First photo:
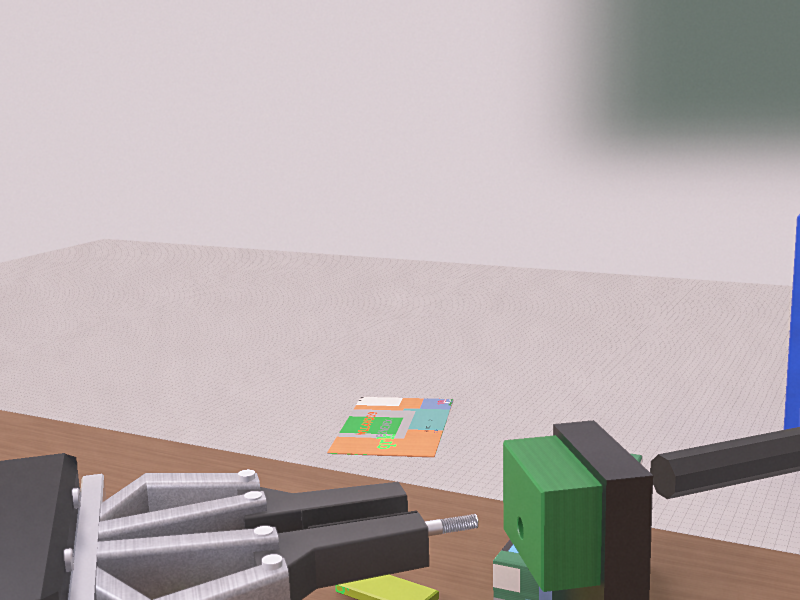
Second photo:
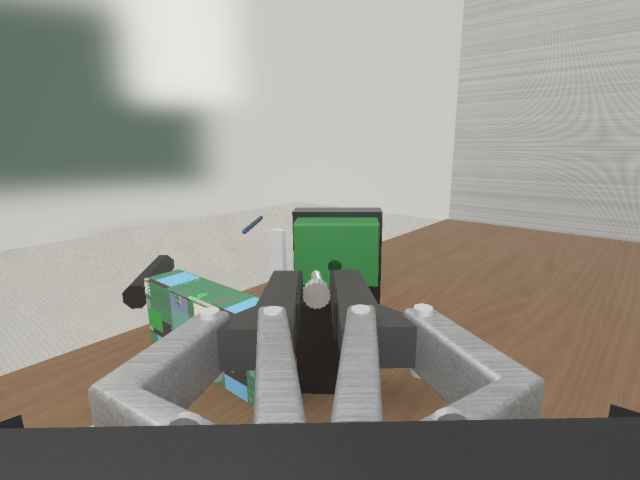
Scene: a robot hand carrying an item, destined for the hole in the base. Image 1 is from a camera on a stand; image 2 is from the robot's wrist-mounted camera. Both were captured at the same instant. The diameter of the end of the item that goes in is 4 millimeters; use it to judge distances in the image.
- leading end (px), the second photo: [316, 275]
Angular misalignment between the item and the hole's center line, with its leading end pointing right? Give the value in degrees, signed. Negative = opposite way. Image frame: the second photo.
-5
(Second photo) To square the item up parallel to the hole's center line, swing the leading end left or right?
right
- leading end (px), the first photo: [476, 521]
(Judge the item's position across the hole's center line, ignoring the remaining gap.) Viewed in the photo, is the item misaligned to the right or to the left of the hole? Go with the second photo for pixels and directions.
Left
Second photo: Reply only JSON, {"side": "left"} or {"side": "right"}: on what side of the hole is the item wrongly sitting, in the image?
{"side": "left"}
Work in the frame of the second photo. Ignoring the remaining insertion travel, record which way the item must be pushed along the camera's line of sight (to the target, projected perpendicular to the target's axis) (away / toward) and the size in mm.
Toward, 1 mm
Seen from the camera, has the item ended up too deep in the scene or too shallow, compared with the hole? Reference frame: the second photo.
Too deep
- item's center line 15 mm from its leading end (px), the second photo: [316, 289]
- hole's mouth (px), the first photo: [520, 528]
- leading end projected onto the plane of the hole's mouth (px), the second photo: [318, 267]
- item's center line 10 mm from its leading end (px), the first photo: [440, 526]
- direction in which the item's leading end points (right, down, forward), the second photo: [-0.02, -0.25, 0.97]
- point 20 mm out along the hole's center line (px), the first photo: [444, 536]
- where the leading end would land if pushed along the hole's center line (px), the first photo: [512, 517]
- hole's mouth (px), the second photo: [334, 267]
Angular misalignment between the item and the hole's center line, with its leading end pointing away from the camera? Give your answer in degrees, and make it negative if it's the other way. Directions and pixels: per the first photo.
4
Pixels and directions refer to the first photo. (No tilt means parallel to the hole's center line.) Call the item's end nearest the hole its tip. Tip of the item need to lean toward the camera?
Yes
